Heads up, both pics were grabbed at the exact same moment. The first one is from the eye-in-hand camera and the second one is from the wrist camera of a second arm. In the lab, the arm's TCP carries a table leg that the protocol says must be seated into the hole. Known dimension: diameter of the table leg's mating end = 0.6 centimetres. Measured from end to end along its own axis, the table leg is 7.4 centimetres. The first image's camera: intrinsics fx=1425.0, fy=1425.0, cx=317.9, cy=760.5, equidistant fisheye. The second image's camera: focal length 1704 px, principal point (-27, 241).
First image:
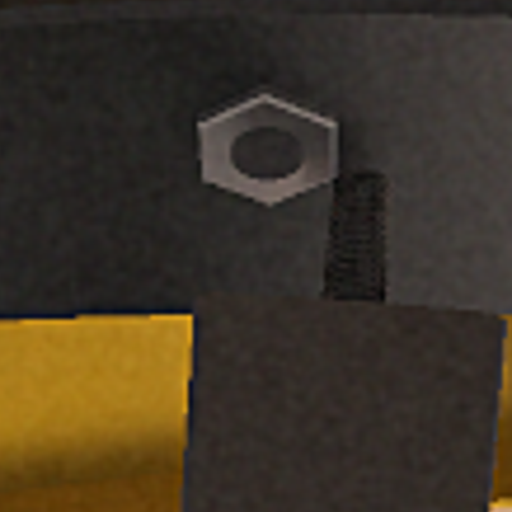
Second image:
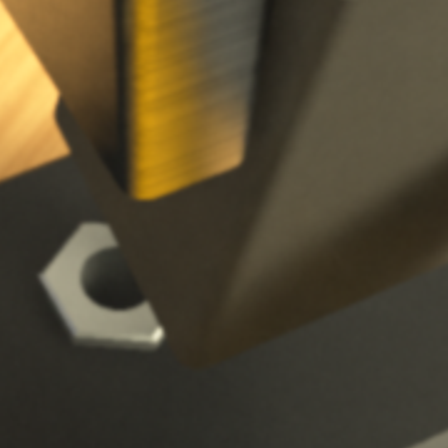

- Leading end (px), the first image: (363, 183)
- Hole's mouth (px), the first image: (267, 154)
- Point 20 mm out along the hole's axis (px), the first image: (261, 310)
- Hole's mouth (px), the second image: (117, 278)
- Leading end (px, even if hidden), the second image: (220, 265)
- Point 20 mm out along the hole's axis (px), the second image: (132, 151)
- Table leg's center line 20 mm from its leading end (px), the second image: (254, 180)
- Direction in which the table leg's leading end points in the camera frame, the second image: [-0.01, 0.37, 0.93]
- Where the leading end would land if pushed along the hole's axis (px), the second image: (219, 269)
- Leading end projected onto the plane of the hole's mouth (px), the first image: (363, 177)

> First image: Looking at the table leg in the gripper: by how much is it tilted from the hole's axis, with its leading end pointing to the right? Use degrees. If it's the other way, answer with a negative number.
4

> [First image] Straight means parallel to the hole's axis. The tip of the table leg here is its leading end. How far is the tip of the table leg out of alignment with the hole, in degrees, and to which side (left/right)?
4 degrees, right

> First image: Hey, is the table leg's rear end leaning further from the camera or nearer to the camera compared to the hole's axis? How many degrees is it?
Further, 12°

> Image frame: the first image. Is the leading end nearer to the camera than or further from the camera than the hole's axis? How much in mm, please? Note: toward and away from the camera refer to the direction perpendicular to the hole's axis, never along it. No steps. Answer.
Further, 3 mm

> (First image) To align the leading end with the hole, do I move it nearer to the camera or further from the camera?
Nearer

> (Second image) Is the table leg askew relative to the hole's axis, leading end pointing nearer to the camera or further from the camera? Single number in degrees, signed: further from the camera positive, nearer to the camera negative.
12

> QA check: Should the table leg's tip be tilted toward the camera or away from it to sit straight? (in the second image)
The tip should be tilted 12° toward the camera.

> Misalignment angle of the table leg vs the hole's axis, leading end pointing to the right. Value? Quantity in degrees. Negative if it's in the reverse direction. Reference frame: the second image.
-3

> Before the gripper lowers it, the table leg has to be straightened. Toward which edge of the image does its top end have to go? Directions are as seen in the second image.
Left

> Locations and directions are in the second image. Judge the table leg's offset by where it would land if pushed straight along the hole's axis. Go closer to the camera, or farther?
Closer.

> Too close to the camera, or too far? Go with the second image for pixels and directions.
Too far.
